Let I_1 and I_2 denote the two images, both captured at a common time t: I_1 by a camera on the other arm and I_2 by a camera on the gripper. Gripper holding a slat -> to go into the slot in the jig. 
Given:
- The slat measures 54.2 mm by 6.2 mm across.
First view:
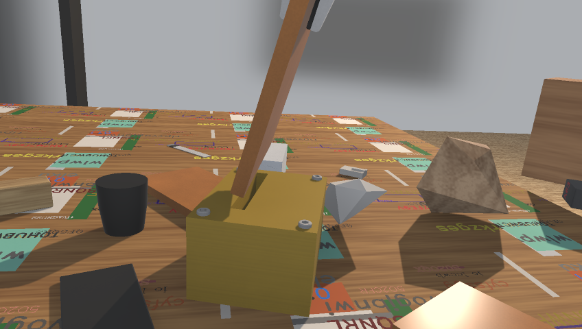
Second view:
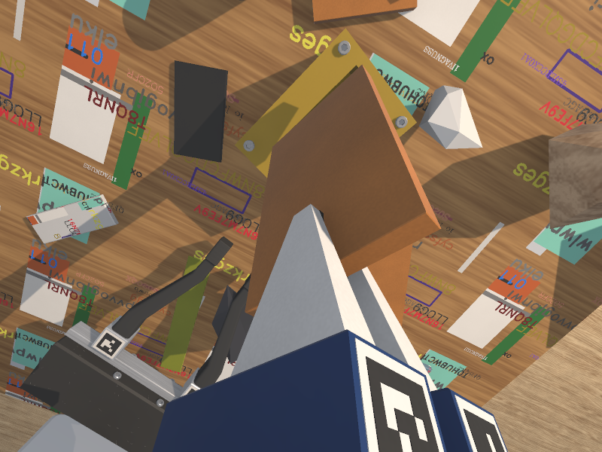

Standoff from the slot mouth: 12 mm
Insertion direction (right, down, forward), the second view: [0.05, -0.39, 0.92]
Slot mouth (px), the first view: [251, 188]
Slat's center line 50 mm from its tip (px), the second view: [321, 177]
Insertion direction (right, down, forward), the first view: [-0.07, 0.96, 0.28]
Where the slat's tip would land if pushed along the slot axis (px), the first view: [251, 188]
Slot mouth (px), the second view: [317, 113]
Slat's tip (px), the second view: [317, 114]
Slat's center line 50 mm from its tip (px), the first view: [283, 74]
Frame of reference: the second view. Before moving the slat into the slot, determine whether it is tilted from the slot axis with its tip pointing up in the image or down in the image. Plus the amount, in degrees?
Up, 21°
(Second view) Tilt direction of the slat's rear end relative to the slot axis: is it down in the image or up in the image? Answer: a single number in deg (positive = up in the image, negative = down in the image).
-21
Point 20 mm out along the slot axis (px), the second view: [317, 115]
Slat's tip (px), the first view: [252, 166]
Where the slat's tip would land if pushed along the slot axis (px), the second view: [317, 113]
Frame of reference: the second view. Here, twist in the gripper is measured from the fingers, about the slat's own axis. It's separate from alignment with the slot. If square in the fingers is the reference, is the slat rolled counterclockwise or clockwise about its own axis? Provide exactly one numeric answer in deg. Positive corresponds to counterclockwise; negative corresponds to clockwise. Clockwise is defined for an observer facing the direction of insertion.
0
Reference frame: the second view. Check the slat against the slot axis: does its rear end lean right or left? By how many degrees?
Right, 2°
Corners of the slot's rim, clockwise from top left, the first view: [256, 172], [268, 173], [244, 209], [230, 208]
